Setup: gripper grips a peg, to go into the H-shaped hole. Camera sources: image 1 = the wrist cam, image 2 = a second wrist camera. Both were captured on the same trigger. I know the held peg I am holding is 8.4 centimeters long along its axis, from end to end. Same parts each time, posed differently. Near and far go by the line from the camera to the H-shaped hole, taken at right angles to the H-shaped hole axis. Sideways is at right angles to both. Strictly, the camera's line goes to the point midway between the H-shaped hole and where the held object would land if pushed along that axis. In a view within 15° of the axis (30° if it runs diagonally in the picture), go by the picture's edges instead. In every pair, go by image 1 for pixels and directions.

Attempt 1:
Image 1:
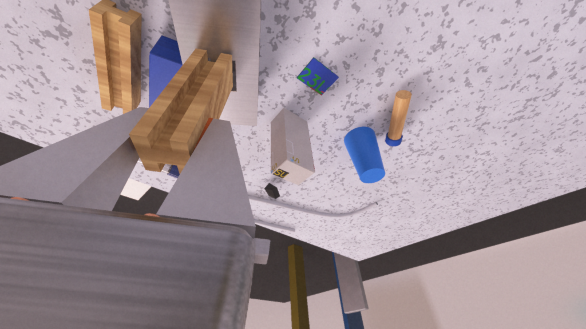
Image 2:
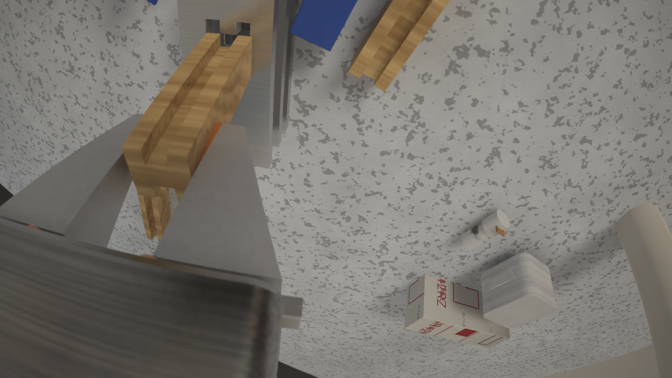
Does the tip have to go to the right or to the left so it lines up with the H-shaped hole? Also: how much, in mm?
3.3 mm right
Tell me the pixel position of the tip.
(215, 68)
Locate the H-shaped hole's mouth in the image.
(218, 75)

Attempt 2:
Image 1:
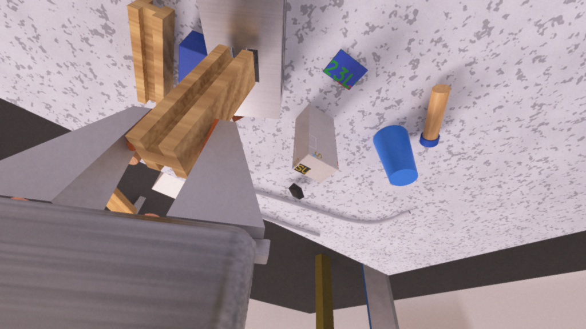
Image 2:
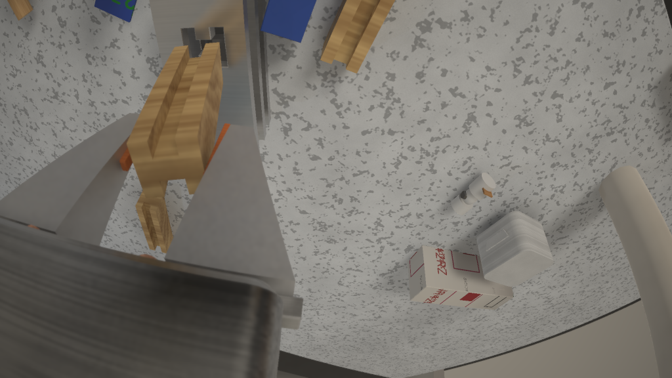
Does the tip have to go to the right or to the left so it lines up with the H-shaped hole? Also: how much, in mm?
2.4 mm right
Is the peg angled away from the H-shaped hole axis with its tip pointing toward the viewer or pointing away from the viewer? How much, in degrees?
11° toward
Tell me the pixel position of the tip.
(238, 64)
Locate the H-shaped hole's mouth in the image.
(241, 65)

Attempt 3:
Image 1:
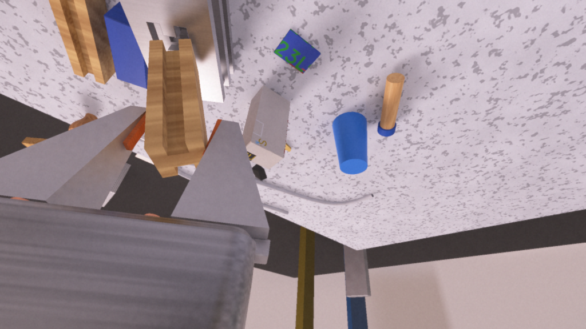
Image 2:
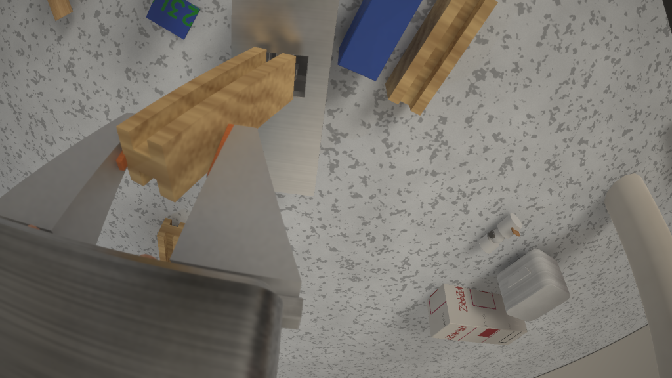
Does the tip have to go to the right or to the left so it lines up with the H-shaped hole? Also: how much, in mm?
5.7 mm left
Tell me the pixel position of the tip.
(175, 57)
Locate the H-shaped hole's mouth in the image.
(172, 43)

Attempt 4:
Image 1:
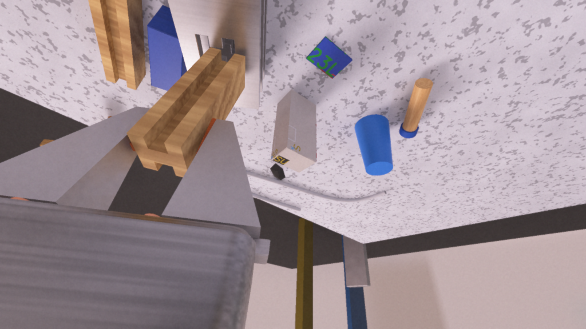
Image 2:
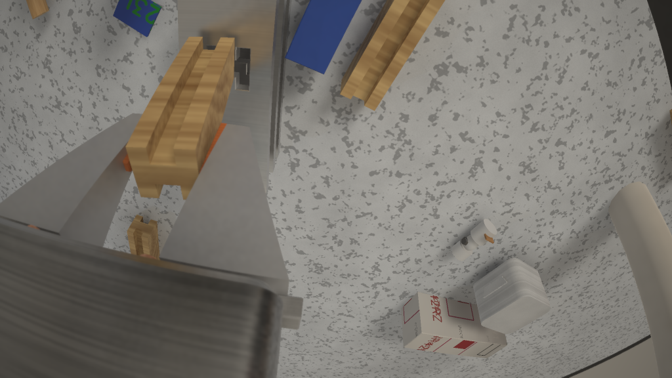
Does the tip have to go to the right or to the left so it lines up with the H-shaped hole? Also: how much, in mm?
9.4 mm left
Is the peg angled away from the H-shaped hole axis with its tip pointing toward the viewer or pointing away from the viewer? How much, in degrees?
2° away
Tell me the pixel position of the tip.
(228, 68)
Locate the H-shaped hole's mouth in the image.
(217, 54)

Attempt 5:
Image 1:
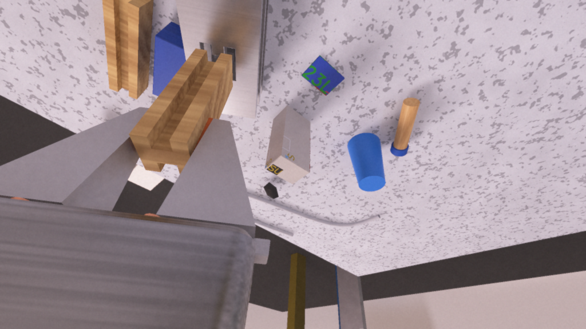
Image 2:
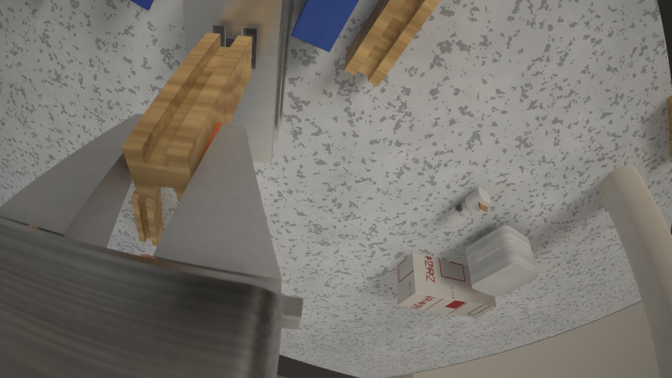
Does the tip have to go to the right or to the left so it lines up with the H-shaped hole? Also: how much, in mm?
0.0 mm
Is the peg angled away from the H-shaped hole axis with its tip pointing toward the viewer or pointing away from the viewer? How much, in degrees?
0°
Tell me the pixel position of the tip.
(215, 68)
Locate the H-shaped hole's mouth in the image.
(218, 62)
